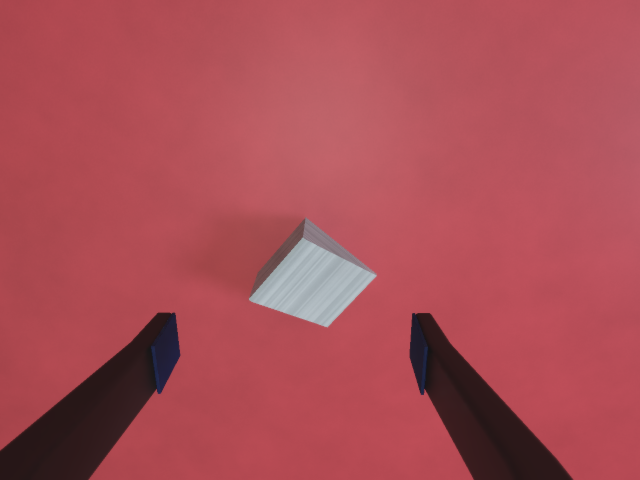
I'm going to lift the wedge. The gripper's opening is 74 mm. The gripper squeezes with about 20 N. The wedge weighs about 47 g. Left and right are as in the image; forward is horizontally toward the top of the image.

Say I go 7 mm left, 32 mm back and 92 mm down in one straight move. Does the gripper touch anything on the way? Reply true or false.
false
